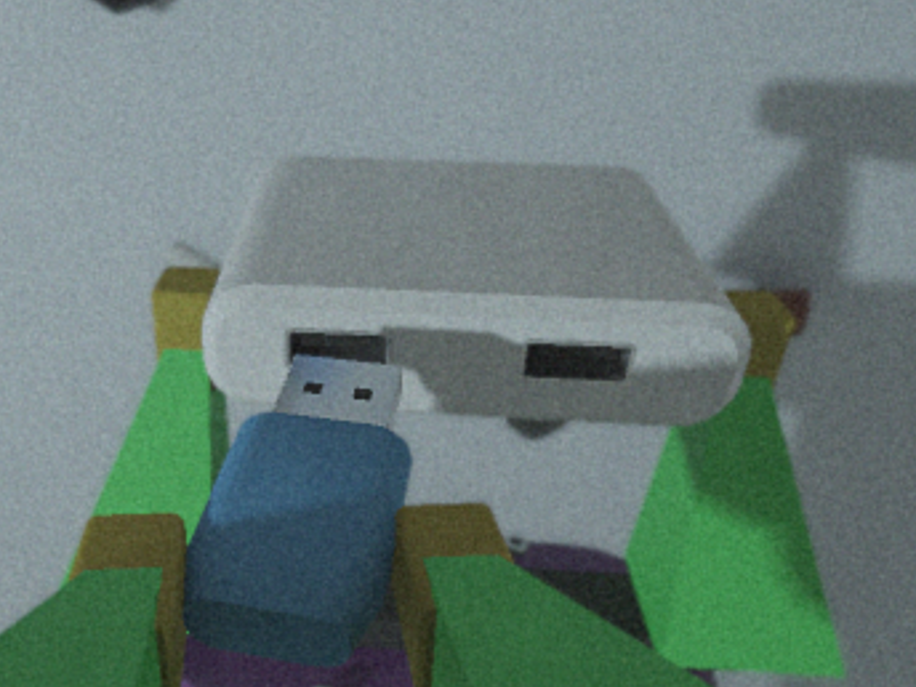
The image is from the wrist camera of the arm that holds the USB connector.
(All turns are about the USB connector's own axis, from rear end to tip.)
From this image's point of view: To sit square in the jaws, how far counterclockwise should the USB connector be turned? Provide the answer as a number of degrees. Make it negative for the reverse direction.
-2
